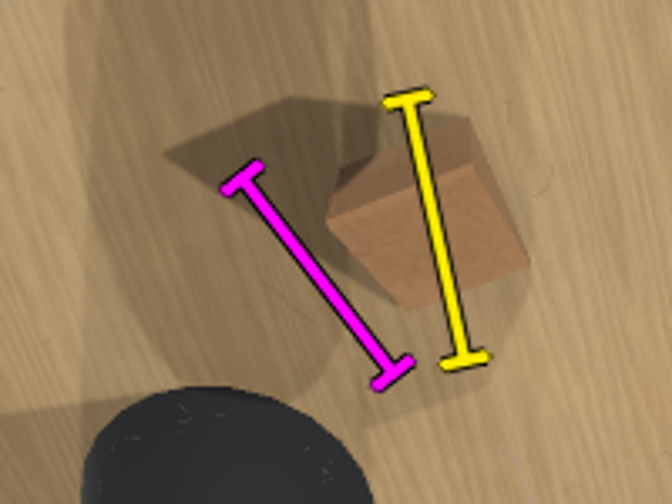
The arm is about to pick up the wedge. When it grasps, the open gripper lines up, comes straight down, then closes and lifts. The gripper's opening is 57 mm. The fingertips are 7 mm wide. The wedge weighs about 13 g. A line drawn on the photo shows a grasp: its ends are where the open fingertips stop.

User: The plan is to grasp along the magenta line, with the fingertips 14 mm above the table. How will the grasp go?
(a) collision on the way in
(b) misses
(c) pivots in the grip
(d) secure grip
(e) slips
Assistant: b
